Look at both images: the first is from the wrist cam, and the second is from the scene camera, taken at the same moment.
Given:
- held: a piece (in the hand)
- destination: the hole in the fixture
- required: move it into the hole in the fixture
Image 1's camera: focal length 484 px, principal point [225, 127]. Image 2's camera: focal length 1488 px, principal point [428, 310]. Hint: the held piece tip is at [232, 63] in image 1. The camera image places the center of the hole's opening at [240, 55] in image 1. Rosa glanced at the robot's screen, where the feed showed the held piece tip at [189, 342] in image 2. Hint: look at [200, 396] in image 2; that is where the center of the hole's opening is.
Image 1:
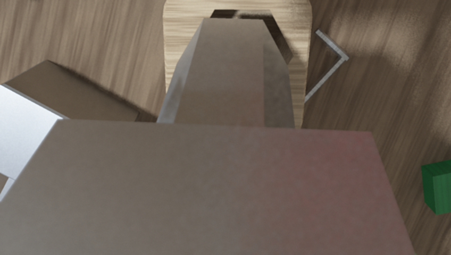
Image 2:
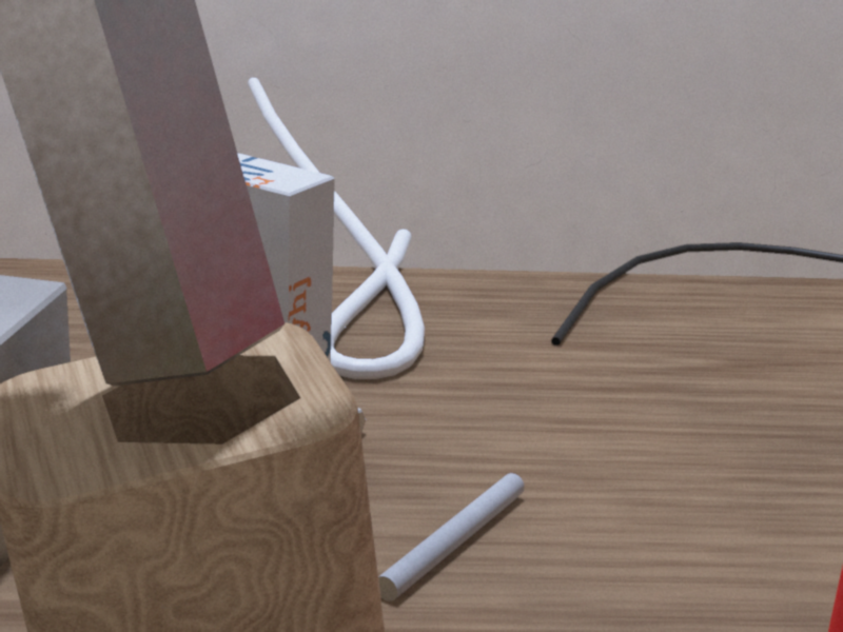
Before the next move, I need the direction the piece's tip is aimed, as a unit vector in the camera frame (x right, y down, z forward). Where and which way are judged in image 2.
[0.21, 0.90, 0.37]
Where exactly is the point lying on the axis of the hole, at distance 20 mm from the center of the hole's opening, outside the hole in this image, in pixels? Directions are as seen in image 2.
[183, 301]
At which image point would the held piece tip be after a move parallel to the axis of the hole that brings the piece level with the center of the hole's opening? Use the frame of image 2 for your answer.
[197, 388]
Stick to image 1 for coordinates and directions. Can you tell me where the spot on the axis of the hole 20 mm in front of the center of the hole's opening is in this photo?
[244, 73]
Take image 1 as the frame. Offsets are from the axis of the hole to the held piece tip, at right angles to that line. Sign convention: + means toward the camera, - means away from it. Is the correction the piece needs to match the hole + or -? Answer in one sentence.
The correction is -.
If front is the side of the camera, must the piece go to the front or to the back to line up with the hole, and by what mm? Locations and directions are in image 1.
To the back, 1 mm.
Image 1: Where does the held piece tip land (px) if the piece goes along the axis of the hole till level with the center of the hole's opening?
[231, 55]
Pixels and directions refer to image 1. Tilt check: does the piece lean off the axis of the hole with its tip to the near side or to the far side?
near side
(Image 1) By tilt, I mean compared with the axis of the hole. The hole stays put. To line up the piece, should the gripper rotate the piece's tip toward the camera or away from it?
Rotate the tip 5° away from the camera.
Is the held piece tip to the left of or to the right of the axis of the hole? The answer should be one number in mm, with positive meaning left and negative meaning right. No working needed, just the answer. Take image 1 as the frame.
4
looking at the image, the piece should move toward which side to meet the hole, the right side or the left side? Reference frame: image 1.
the right side
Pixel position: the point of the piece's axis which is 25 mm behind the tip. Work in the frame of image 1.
[228, 97]
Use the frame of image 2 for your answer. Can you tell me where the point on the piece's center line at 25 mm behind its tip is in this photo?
[151, 219]
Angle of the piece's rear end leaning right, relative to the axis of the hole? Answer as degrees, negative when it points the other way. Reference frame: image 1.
-6
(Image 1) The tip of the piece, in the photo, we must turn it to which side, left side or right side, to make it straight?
left
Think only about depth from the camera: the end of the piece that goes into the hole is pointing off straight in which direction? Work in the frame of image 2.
Toward the camera
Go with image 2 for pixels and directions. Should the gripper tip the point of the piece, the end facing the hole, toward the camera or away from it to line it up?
Away from it
